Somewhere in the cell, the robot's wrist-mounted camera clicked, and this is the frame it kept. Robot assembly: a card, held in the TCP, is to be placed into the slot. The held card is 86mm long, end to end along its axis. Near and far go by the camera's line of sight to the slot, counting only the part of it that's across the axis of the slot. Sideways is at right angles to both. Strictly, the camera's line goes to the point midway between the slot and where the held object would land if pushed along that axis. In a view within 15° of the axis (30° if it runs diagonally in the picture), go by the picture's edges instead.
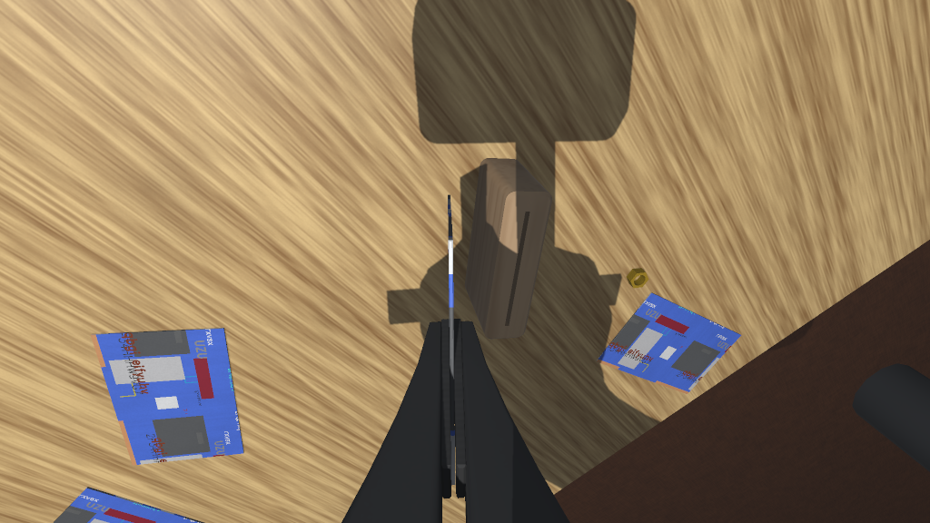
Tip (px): (449, 267)
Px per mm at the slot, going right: 2.4
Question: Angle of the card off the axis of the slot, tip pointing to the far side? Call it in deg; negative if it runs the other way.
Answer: 20
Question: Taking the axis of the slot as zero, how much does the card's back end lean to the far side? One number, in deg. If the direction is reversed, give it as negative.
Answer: -20
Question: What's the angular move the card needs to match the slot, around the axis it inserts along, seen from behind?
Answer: 4 degrees clockwise
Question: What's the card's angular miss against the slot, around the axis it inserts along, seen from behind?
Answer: 4 degrees counterclockwise
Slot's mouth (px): (516, 272)
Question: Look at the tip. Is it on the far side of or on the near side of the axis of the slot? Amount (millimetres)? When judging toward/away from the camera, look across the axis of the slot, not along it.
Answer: Near side, 23.0 mm
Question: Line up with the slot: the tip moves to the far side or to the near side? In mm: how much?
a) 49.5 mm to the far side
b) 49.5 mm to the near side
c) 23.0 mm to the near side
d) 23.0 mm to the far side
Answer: d
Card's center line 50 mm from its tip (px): (450, 311)
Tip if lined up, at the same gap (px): (523, 284)
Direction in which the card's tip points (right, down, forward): [-0.04, -0.23, 0.97]
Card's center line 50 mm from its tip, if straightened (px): (483, 354)
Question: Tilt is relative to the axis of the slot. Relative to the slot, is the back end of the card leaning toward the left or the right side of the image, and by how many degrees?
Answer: Toward the left side, 3 degrees
